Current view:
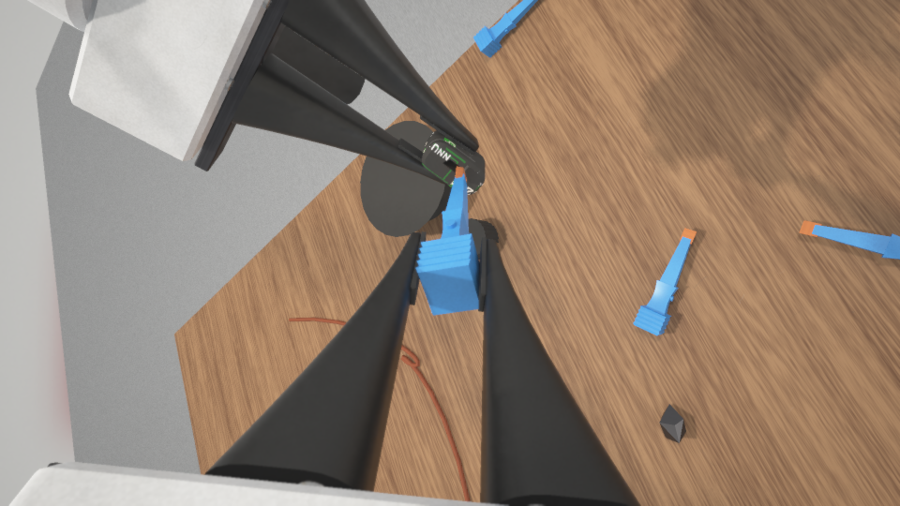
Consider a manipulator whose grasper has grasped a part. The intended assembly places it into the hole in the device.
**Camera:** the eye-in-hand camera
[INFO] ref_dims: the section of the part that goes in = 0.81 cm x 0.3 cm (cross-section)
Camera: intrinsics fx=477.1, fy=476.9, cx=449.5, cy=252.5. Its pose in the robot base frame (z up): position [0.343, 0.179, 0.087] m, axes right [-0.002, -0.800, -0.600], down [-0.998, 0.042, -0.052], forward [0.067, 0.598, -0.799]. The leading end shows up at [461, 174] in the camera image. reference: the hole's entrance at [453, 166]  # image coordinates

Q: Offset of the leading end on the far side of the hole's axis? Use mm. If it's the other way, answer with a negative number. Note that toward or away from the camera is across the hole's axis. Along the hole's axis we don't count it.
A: 2

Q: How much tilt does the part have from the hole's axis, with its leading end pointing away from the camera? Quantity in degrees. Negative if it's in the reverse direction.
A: 0

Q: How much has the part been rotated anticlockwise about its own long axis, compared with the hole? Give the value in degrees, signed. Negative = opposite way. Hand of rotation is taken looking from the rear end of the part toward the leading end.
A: -39

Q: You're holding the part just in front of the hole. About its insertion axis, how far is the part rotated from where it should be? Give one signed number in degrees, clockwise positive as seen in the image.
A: +39°

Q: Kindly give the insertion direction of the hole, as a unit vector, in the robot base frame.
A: [0.64, 0.40, -0.65]

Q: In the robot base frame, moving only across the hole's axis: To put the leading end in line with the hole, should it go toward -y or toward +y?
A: +y

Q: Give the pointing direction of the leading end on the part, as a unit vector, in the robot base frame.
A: [0.64, 0.40, -0.65]
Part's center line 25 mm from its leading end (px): [458, 204]
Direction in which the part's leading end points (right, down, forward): [0.07, -0.59, 0.80]
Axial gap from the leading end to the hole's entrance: 2 mm
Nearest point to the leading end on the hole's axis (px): [452, 168]
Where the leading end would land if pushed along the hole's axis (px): [462, 172]
